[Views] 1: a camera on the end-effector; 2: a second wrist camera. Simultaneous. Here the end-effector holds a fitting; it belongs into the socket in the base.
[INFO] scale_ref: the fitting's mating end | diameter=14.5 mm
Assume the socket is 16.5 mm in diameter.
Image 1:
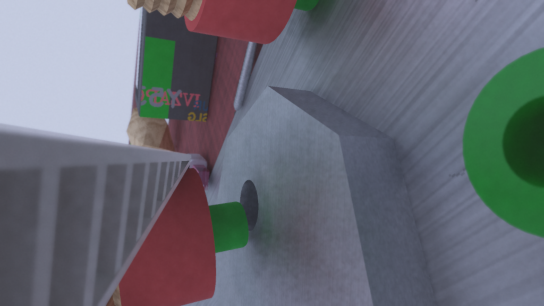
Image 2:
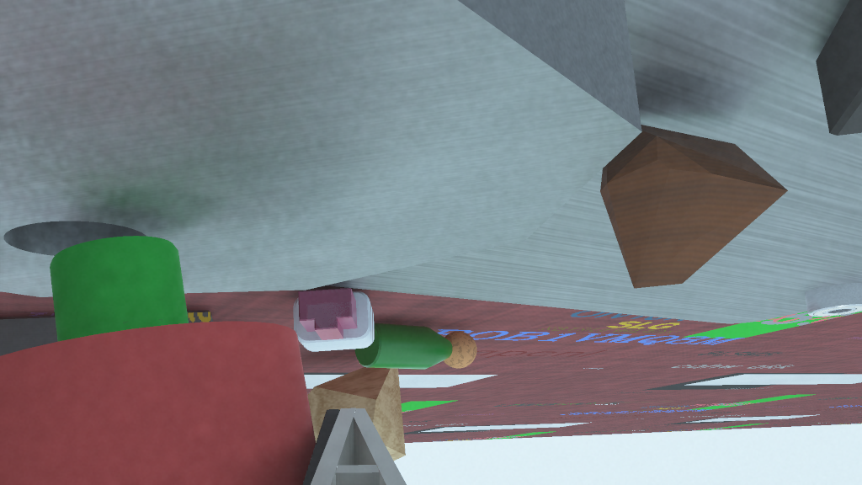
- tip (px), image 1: (241, 223)
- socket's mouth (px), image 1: (248, 205)
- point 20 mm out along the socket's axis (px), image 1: (186, 207)
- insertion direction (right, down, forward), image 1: [0.91, 0.03, 0.42]
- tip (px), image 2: (114, 254)
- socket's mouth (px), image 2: (78, 240)
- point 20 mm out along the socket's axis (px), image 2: (73, 407)
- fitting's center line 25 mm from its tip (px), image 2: (141, 468)
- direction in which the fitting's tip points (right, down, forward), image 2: [-0.20, -0.95, 0.24]
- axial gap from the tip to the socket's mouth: 2.7 mm
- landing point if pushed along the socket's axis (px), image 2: (115, 232)
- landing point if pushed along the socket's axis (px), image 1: (249, 223)
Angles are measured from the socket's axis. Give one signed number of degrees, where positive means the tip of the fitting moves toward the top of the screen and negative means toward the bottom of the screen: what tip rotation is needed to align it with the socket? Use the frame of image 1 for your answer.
-7
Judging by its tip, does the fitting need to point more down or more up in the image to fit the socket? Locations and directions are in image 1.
down
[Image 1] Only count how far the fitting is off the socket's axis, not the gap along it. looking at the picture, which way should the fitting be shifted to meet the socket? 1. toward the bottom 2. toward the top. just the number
2
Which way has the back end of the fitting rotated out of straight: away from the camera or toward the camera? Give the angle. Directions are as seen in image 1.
Away from the camera, 3°
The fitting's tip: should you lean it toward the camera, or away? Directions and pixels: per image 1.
away
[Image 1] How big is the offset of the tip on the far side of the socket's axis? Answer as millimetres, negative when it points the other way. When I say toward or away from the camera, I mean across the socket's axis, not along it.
-0.2
